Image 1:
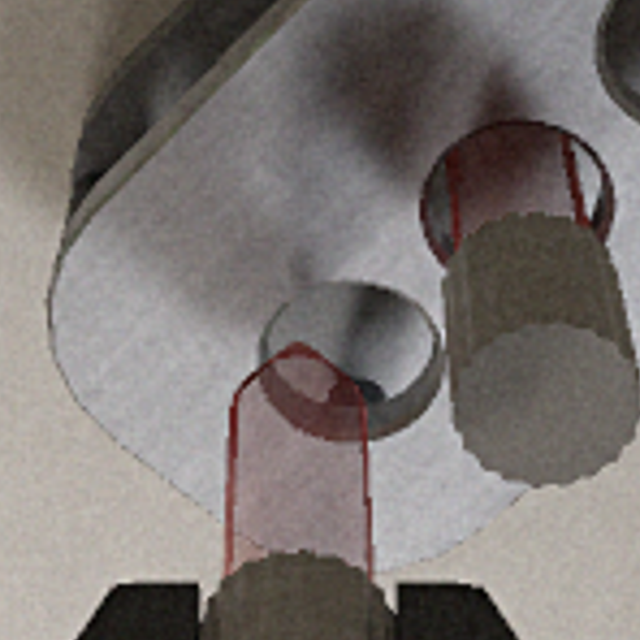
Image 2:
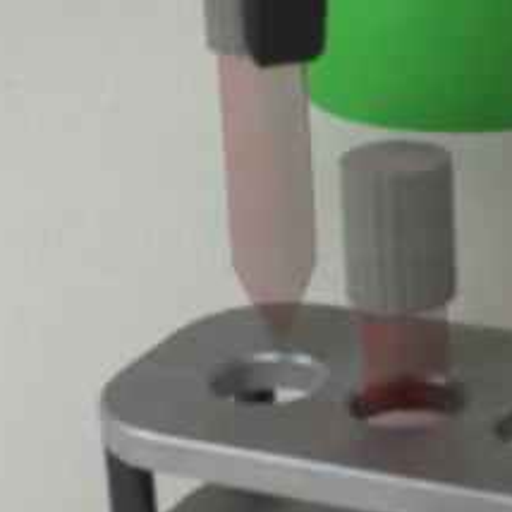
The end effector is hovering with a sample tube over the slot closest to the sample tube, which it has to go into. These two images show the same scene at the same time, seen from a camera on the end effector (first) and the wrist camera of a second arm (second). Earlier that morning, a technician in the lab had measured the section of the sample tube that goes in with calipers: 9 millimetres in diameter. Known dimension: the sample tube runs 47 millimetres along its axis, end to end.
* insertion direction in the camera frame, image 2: [0.05, 0.95, 0.32]
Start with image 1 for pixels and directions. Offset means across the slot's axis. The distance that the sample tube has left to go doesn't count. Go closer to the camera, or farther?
Farther.
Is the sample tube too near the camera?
Yes
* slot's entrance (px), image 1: (350, 362)
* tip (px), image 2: (278, 331)
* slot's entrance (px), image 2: (267, 377)
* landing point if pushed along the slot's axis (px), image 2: (280, 361)
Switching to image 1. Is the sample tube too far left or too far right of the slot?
left
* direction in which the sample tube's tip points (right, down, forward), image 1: [0.01, -0.47, 0.88]
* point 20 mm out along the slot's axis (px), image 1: (354, 520)
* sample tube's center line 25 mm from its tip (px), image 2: (264, 108)
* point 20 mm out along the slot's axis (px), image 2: (254, 198)
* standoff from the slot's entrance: 3.4 mm
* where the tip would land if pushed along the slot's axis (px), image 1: (298, 331)
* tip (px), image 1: (298, 356)
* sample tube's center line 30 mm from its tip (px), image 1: (297, 611)
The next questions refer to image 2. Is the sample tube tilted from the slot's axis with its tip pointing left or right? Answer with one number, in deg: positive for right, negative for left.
0
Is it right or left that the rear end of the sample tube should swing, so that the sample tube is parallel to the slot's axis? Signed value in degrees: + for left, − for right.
0
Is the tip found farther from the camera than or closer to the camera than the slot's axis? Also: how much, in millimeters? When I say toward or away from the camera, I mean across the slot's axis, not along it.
farther, 4.1 mm
